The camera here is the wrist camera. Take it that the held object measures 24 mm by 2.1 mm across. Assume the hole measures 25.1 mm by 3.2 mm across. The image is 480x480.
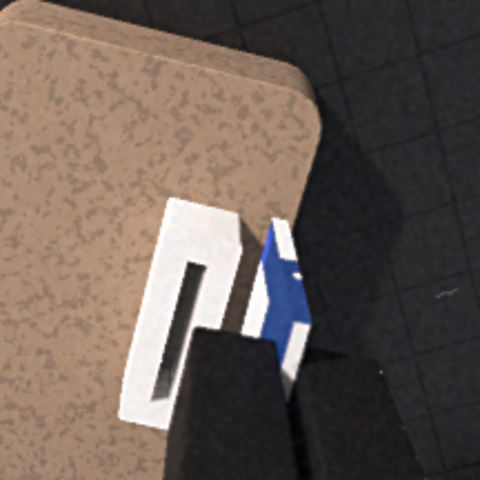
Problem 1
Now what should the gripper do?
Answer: Move the held object 12 mm left and 14 mm away from the camera. Then guide it straight in.
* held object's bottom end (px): [257, 299]
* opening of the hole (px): [178, 335]
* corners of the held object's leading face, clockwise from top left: [272, 217], [287, 220], [244, 376], [230, 373]
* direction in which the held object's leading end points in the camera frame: [0.00, -0.49, 0.87]
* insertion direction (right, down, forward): [0.04, -0.48, 0.88]
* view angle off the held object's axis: 24.7°
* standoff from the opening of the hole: 17 mm
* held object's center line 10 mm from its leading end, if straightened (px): [260, 330]
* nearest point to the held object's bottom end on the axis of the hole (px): [174, 388]
